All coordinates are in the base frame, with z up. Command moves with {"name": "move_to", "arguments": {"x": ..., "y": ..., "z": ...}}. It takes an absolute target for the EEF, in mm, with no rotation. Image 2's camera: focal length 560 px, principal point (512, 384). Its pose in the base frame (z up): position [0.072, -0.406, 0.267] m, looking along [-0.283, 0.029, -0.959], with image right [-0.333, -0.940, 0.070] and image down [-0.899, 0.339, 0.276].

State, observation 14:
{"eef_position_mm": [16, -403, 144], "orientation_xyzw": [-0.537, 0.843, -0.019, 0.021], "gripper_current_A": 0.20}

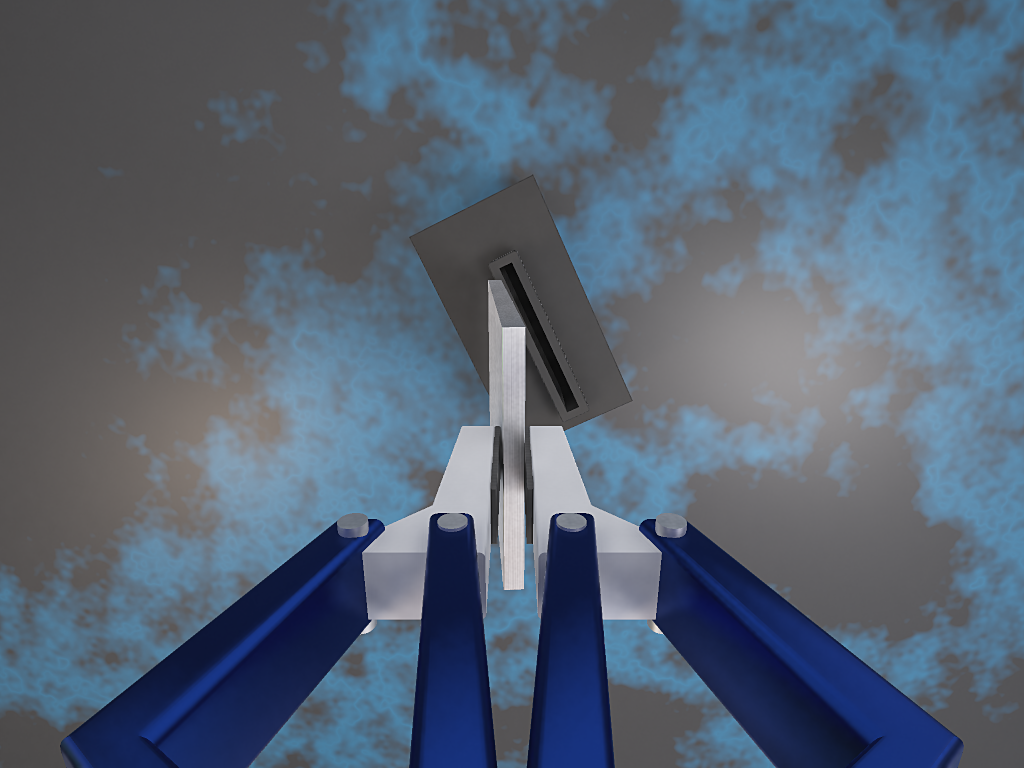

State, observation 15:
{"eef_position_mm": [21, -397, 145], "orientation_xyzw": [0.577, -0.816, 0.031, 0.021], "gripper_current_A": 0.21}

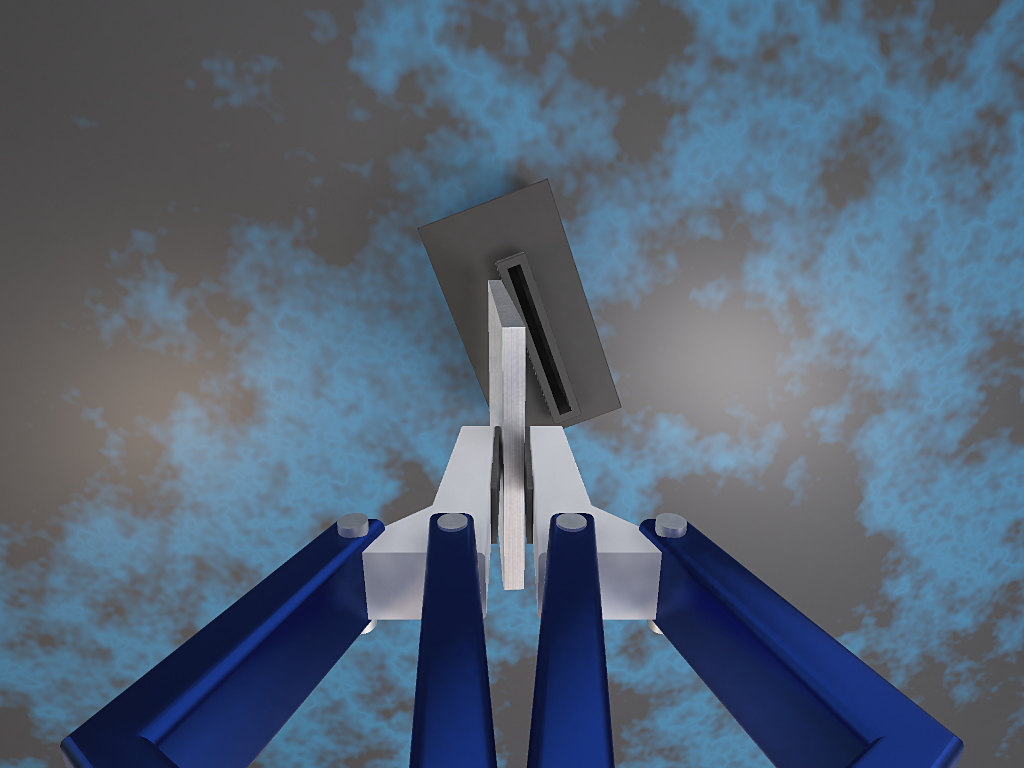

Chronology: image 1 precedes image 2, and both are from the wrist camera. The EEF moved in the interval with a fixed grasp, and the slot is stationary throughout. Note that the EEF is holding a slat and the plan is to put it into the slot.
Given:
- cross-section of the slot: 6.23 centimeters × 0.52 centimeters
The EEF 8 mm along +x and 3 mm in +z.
{"name": "move_to", "arguments": {"x": 29, "y": -397, "z": 148}}
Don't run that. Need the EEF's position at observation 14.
[16, -403, 144]
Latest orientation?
[0.577, -0.816, 0.031, 0.021]
